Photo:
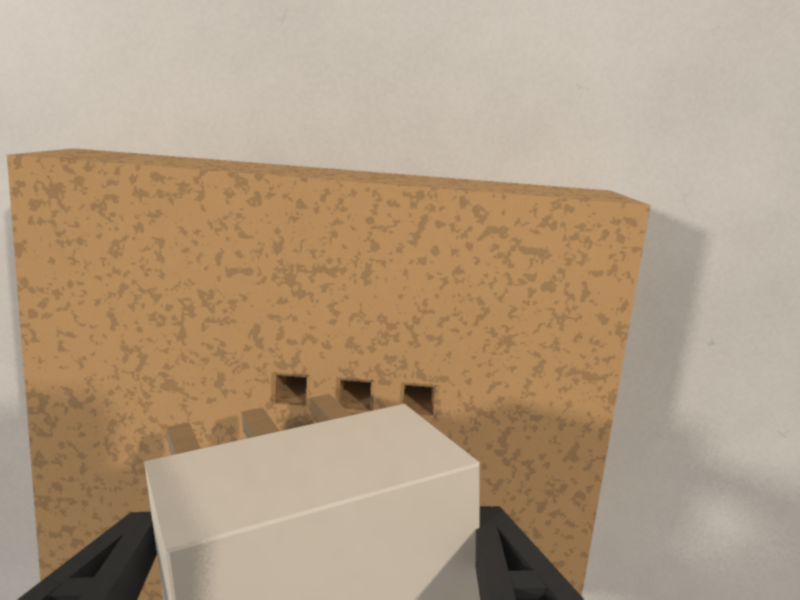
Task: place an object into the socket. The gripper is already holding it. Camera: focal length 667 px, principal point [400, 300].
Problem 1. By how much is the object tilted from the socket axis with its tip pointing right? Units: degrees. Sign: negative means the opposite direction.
-24.6
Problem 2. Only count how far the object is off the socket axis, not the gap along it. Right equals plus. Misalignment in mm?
-15.1 mm
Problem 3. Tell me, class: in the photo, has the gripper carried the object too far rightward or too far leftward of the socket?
It has carried it too far leftward.
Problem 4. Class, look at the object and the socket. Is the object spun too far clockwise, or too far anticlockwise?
anticlockwise
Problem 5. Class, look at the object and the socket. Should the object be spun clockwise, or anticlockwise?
clockwise
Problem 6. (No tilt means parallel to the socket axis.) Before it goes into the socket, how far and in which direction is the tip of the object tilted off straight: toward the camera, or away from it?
10.8° away from the camera
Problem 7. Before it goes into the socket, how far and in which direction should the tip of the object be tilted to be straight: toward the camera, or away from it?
10.8° toward the camera
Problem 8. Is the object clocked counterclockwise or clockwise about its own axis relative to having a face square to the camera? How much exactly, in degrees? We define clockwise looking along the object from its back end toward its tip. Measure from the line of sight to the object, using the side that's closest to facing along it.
22.6° clockwise
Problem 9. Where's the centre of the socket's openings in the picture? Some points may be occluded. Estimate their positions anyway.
[352, 426]
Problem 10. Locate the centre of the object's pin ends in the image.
[255, 451]
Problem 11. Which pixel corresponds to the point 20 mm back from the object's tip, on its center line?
[289, 507]
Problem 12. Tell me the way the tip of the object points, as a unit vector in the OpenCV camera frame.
[-0.44, -0.21, 0.88]
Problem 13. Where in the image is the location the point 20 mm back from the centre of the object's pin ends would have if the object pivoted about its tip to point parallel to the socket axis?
[224, 519]
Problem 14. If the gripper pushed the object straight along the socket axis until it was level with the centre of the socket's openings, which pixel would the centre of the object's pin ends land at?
[270, 420]
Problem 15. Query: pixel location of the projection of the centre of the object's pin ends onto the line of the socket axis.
[347, 457]
